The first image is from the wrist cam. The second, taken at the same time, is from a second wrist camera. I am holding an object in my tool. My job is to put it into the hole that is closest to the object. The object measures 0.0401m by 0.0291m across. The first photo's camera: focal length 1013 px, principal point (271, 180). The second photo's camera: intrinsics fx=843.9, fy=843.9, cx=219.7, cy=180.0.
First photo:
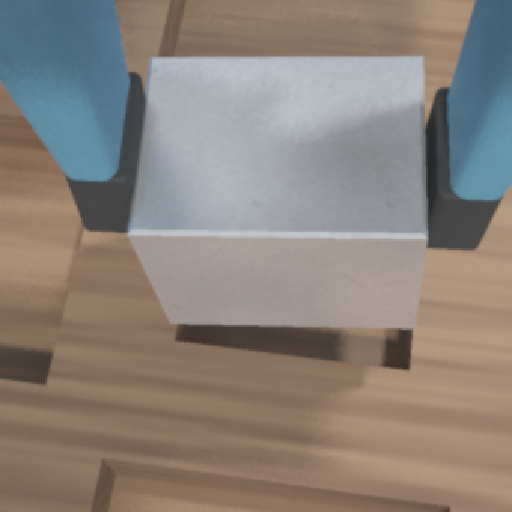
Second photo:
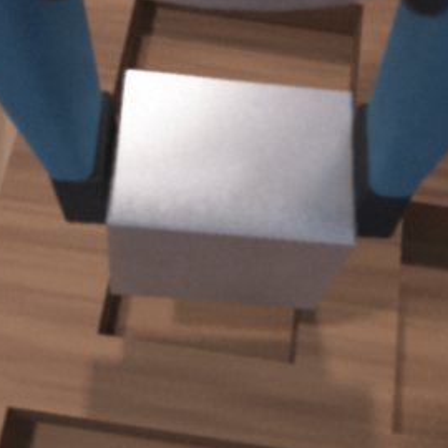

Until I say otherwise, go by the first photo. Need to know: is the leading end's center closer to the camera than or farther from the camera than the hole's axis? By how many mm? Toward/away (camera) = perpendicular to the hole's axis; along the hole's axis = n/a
2.8 mm closer
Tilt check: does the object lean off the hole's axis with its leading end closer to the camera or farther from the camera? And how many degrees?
1° closer
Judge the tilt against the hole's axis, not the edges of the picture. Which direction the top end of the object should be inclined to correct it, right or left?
It should be inclined to the right.
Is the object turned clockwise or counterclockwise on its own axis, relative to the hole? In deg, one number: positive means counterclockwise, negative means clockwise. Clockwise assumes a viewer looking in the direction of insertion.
5
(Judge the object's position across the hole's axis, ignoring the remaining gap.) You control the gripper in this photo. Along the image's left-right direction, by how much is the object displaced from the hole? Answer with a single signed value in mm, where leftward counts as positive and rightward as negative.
+1.2 mm
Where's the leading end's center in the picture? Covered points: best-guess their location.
(295, 246)
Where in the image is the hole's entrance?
(301, 274)
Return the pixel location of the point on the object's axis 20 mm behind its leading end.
(287, 193)
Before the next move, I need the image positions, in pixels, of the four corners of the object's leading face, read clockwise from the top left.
(189, 173), (408, 175), (411, 326), (174, 321)
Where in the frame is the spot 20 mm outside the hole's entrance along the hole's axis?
(301, 230)
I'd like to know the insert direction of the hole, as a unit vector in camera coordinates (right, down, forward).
[0.03, 0.46, 0.89]
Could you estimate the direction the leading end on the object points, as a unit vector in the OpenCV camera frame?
[0.08, 0.46, 0.88]
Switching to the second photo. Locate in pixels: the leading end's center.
(215, 234)
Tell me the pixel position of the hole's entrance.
(206, 279)
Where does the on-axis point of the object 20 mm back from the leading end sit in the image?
(226, 193)
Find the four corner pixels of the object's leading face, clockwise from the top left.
(127, 165), (309, 182), (309, 307), (113, 291)
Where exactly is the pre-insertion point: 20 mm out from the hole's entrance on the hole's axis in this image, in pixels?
(210, 246)
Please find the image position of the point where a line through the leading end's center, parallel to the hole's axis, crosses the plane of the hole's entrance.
(211, 268)
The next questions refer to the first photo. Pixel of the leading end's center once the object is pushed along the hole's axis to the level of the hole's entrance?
(295, 288)
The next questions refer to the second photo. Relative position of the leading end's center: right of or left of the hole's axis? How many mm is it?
0.9 mm right
